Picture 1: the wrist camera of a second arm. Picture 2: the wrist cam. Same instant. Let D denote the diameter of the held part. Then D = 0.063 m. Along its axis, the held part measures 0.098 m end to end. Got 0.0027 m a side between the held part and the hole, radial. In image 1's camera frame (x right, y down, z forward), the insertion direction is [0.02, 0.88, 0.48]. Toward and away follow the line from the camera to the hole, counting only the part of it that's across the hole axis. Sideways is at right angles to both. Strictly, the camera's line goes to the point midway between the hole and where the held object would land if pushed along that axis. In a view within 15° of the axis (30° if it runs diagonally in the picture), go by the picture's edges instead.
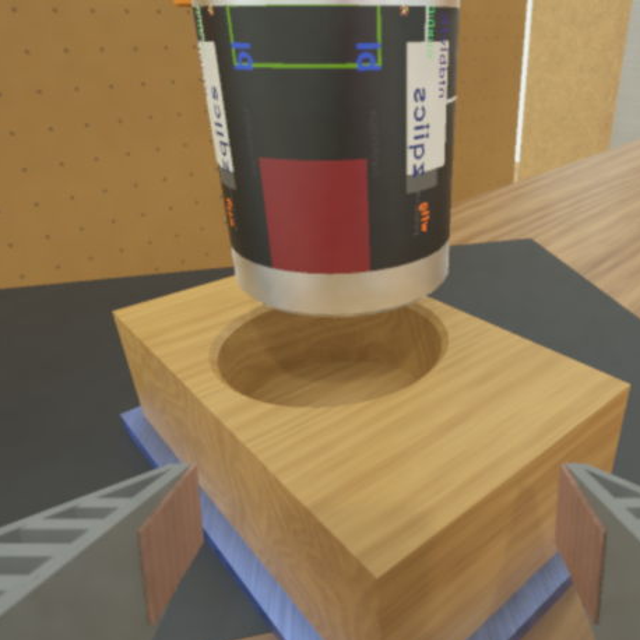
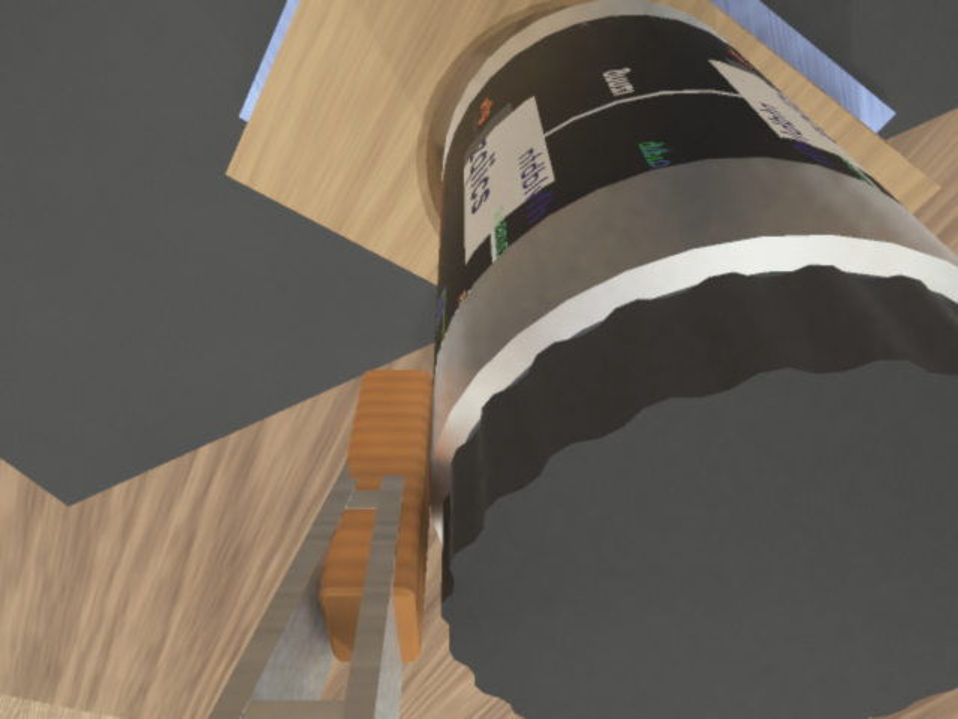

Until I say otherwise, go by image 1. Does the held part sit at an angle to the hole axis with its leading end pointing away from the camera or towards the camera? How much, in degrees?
1 degree away

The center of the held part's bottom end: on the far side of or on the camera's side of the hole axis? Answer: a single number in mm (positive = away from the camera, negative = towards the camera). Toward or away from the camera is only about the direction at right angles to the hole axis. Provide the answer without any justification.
6.6

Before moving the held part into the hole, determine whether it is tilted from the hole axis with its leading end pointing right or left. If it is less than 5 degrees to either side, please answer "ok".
ok

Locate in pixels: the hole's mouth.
(331, 337)

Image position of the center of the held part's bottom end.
(344, 272)

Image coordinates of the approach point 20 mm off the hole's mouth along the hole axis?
(325, 277)

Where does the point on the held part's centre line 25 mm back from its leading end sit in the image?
(339, 190)

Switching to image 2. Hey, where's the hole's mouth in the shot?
(573, 169)

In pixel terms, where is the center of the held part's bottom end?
(599, 168)

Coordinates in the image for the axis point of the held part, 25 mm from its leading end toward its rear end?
(621, 228)

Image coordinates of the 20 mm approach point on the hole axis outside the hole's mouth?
(583, 209)

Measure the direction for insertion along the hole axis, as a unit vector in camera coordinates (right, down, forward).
[0.00, -0.62, 0.78]

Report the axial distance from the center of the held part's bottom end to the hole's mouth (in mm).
18.6

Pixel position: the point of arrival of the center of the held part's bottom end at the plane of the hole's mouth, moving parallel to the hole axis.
(588, 134)

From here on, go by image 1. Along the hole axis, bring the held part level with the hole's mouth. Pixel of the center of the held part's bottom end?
(348, 326)
